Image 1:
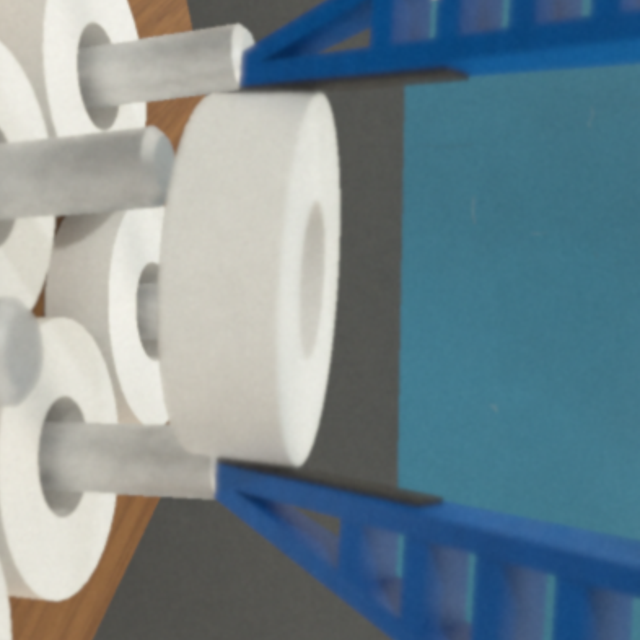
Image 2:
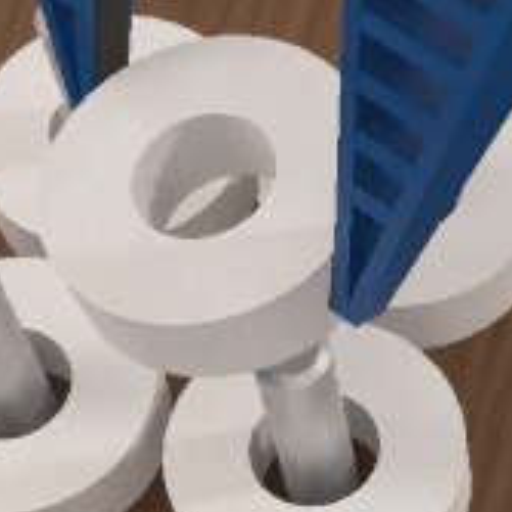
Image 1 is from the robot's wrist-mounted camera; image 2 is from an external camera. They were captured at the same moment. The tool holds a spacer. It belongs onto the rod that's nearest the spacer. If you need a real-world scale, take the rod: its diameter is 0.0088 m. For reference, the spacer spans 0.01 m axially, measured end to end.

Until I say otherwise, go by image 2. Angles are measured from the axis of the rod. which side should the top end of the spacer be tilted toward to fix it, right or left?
right
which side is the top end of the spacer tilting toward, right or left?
left
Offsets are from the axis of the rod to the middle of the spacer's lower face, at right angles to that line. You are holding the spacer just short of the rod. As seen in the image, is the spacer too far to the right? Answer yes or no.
No
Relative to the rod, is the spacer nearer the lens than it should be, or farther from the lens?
Farther
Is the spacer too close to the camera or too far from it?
Too far
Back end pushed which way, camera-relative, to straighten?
Toward the camera.
